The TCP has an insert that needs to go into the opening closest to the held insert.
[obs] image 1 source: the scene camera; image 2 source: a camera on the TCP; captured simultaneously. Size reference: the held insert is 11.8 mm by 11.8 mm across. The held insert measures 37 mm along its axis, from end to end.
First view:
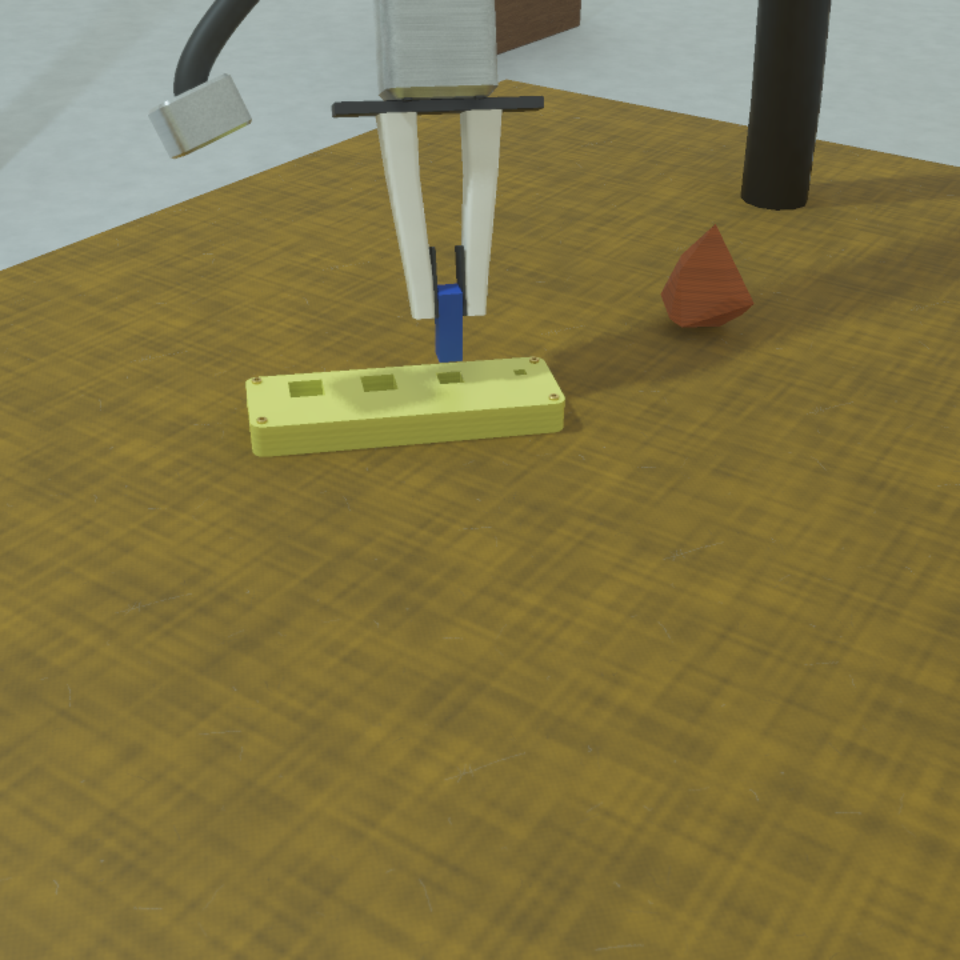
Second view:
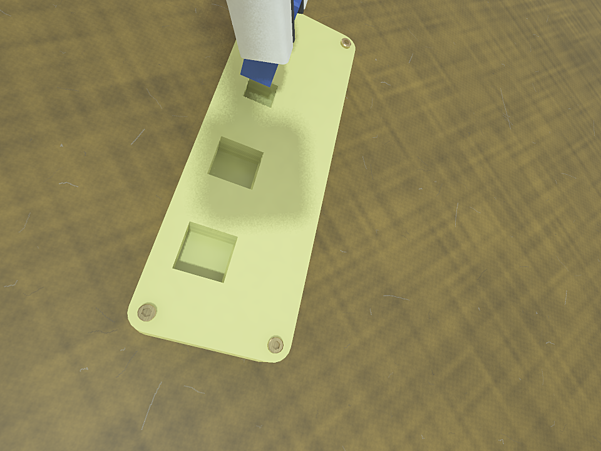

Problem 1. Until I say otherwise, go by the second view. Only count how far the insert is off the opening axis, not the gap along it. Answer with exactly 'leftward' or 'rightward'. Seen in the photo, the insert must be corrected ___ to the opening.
rightward
